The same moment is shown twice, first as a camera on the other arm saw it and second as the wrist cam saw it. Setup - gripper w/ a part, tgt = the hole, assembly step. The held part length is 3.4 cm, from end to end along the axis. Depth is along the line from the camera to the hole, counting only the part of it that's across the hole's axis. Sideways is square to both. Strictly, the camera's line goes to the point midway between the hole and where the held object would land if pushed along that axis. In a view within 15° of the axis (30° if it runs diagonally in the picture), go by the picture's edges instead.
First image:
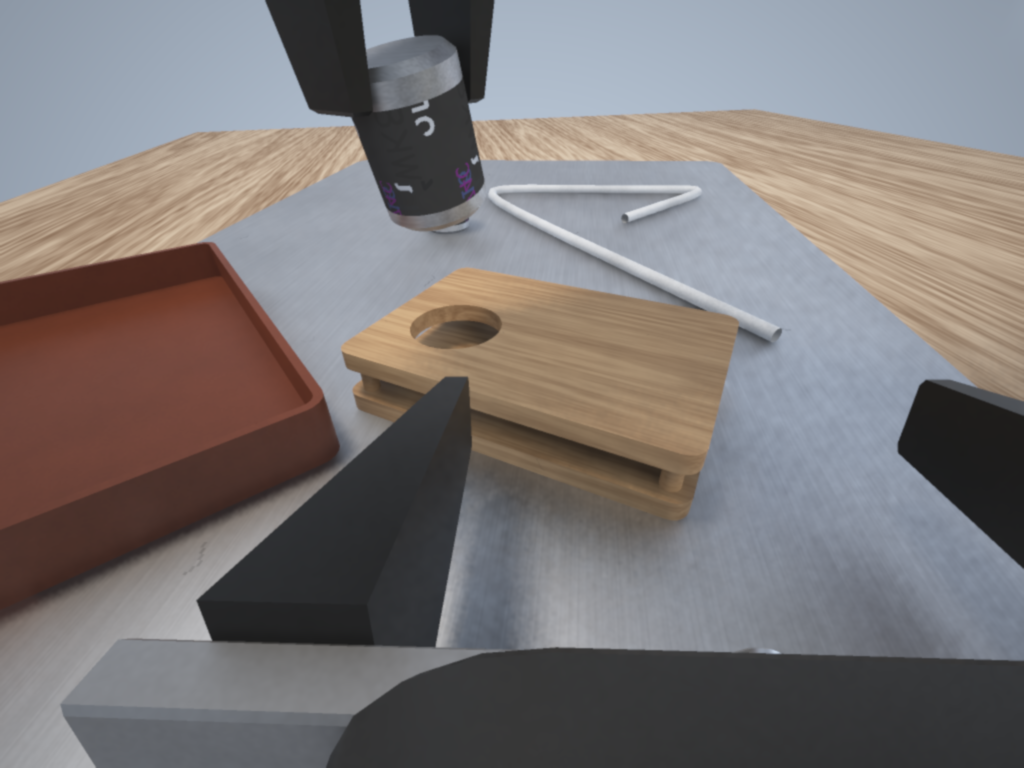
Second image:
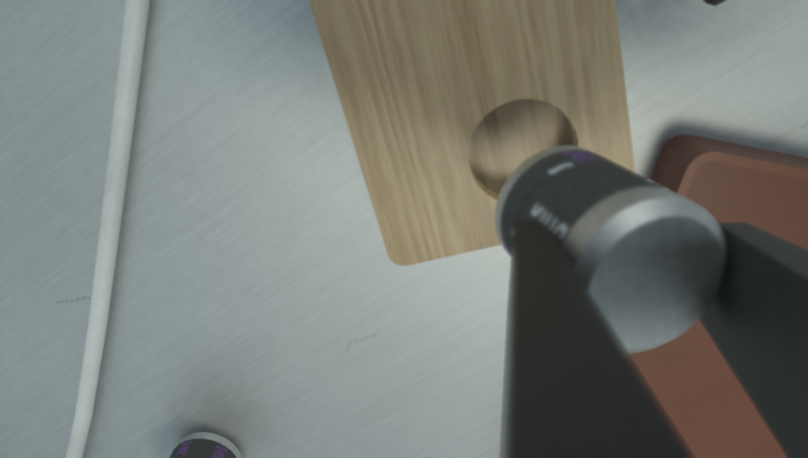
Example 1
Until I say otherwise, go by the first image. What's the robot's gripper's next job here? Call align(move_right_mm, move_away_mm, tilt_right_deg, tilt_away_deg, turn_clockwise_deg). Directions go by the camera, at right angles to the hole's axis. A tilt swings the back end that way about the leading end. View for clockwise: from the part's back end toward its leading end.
align(1.1, -0.2, 10, 10, 0)

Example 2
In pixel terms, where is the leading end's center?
[439, 209]

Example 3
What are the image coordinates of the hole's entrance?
[456, 325]

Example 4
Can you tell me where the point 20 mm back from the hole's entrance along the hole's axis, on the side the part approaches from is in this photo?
[449, 261]

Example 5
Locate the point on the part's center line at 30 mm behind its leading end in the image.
[400, 75]

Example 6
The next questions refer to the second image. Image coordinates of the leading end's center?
[552, 206]

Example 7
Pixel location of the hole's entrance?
[523, 153]

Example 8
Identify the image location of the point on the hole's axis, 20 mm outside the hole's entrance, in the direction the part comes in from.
[536, 179]

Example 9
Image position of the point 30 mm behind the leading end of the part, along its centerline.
[639, 272]

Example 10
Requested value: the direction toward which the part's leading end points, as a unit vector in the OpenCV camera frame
[-0.21, -0.37, 0.91]

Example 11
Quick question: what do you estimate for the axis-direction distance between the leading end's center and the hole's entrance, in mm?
33.9 mm

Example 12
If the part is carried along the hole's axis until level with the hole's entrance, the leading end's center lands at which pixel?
[525, 157]

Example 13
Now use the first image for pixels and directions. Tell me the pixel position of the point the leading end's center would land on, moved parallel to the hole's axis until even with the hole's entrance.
[452, 325]

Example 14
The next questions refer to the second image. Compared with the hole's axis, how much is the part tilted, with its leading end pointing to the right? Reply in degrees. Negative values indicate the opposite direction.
-13

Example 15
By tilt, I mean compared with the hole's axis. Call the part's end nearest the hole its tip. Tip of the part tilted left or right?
Left
